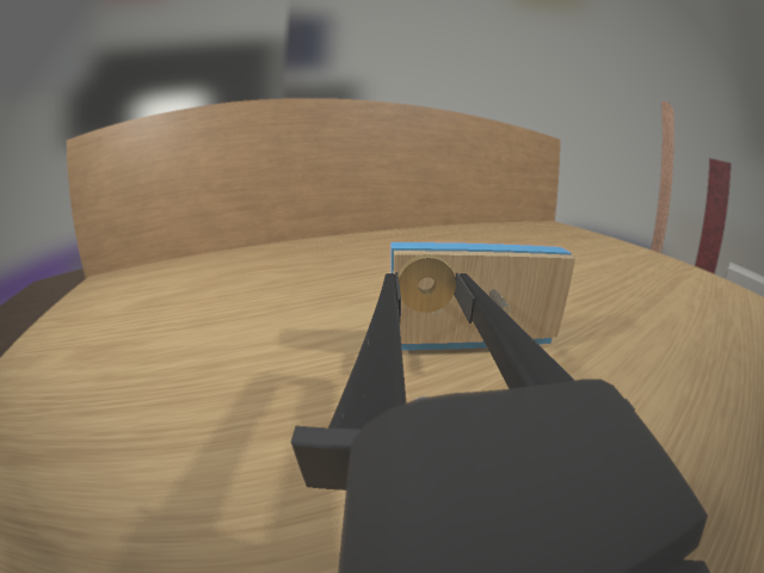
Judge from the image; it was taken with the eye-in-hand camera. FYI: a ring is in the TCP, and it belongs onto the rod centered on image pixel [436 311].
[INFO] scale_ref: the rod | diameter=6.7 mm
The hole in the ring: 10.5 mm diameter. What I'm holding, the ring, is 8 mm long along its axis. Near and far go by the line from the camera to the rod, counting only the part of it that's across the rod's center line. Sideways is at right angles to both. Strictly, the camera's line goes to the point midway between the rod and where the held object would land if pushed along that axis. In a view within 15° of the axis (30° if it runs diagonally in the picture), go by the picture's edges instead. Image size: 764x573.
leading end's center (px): x=425, y=281
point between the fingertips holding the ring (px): x=426, y=283
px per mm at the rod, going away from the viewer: 1.4
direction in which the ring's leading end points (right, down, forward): [0.01, -0.37, 0.93]
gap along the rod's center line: 0.69 cm
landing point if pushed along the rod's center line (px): x=424, y=277
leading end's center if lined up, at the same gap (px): x=438, y=316
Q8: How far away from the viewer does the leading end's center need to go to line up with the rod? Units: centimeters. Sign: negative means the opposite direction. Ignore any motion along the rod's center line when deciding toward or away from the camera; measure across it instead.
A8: 2.52
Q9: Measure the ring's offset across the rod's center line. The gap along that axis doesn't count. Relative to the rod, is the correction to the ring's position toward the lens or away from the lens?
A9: Away from the lens
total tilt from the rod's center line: 0.0 degrees
